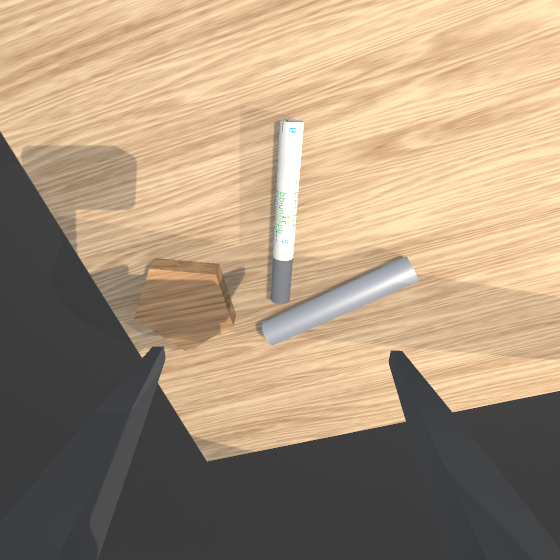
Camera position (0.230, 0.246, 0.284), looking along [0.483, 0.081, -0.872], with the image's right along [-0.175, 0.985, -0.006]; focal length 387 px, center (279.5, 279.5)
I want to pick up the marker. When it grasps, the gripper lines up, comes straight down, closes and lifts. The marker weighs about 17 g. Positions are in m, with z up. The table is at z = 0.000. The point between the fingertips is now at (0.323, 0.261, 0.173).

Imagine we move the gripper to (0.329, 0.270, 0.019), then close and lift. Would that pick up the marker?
No.
